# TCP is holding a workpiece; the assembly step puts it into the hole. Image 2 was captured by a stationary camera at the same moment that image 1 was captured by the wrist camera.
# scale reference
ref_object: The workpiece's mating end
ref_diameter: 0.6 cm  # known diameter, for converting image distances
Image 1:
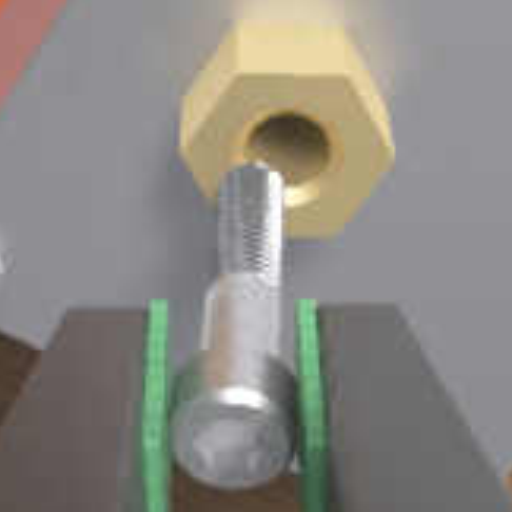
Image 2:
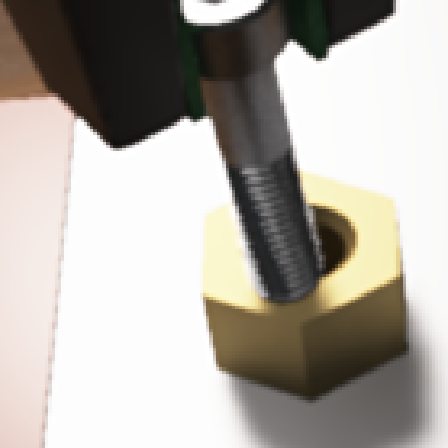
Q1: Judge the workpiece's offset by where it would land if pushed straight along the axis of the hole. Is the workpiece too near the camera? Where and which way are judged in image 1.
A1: No

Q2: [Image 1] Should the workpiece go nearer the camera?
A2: Yes

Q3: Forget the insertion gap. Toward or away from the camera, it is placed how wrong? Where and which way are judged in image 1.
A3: Too far away from the camera

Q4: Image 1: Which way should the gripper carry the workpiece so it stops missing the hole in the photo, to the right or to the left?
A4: It should carry it to the right.

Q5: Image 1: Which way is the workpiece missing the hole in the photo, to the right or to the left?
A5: It's missing it to the left.

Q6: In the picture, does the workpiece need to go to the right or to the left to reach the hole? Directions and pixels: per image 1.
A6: It needs to go to the right.

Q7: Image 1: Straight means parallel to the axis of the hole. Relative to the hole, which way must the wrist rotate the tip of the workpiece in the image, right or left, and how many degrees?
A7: Left, 4 degrees
